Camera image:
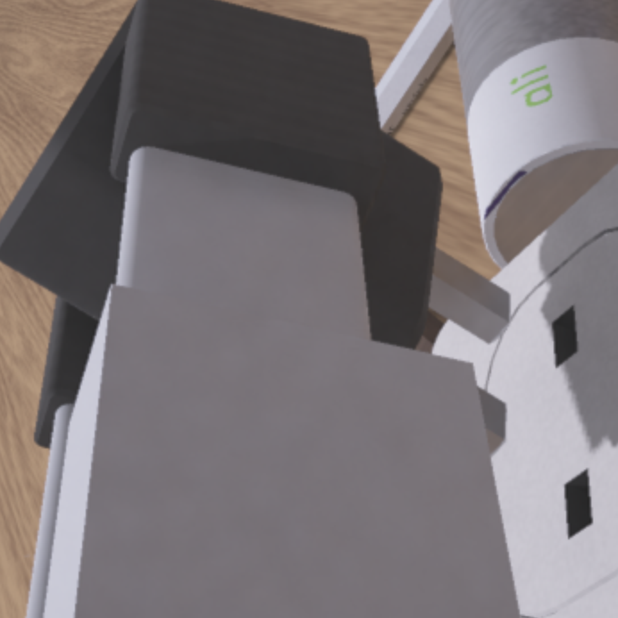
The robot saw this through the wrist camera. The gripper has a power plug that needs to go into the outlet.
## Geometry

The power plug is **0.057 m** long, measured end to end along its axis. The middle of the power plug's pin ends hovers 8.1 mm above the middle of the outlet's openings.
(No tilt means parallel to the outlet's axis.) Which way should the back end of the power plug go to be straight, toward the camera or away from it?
Toward the camera, by 9°.
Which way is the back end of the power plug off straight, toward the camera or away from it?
Away from the camera, by 9°.
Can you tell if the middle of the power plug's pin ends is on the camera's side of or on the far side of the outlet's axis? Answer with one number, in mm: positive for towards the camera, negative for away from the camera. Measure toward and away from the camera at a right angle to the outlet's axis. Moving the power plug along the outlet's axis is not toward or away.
-3.7
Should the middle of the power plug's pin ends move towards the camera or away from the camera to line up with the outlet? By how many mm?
Towards, 3.7 mm
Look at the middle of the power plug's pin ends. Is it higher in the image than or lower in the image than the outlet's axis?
Higher
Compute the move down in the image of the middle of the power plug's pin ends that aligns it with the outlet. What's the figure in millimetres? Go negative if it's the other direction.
1.8
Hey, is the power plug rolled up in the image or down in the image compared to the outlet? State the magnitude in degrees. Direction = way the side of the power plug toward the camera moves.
Up, 15°
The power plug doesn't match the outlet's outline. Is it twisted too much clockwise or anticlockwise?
anticlockwise
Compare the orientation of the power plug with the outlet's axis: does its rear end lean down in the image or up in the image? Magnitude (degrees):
Up, 12°
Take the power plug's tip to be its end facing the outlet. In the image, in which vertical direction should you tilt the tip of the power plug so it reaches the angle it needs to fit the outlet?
Up
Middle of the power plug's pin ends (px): (500,374)
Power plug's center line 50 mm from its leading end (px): (125,142)
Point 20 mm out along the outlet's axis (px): (419,362)
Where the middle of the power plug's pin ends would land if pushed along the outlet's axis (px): (559,396)
